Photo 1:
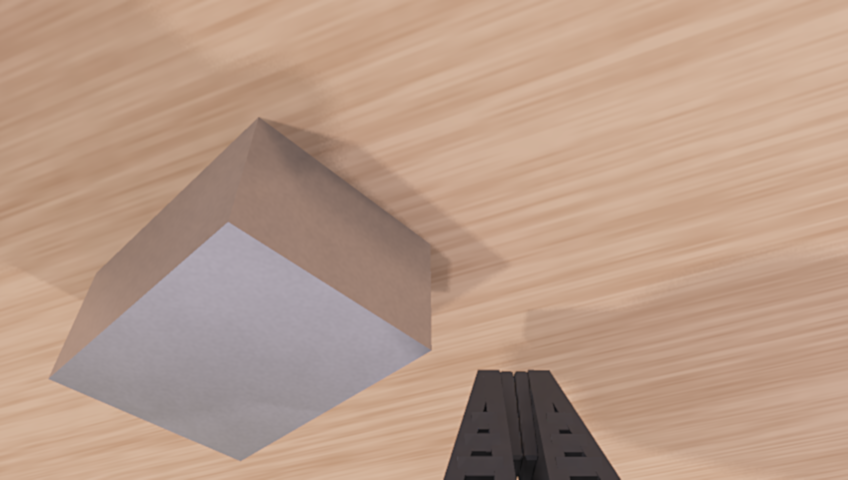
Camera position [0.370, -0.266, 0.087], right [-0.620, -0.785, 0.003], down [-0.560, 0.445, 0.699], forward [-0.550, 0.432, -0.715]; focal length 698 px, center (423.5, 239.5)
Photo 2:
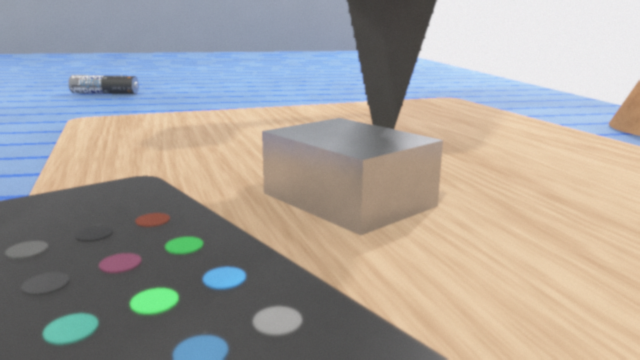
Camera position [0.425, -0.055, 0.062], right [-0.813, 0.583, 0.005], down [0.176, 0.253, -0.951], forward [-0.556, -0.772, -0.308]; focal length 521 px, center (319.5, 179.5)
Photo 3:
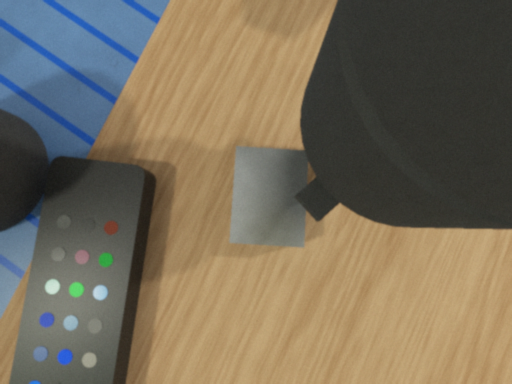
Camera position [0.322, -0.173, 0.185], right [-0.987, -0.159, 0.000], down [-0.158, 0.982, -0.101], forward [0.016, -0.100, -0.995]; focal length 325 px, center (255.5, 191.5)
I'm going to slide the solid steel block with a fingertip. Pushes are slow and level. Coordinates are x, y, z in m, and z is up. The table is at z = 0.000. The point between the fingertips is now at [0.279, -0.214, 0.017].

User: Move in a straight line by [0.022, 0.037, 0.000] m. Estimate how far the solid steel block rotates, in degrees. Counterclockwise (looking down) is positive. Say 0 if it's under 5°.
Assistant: -24

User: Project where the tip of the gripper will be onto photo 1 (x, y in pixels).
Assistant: [272, 400]

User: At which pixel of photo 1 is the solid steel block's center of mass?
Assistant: [248, 308]

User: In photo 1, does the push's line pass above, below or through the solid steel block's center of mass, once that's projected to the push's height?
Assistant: Below it

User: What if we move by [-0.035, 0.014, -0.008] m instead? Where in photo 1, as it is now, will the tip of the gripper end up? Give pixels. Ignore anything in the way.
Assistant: [543, 448]

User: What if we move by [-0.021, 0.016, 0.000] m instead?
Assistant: [501, 457]
